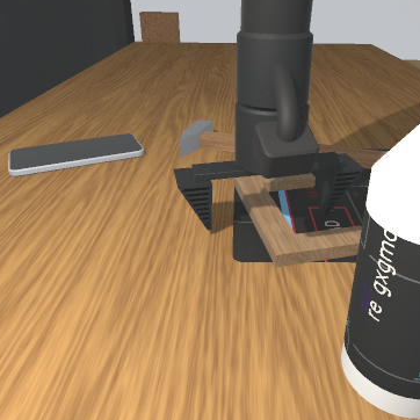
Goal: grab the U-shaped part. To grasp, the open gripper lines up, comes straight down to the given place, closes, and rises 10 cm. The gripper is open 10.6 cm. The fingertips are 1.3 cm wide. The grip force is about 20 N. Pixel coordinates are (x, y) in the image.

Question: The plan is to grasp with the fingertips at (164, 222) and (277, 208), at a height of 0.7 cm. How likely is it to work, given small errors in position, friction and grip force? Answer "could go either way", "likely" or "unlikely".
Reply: could go either way
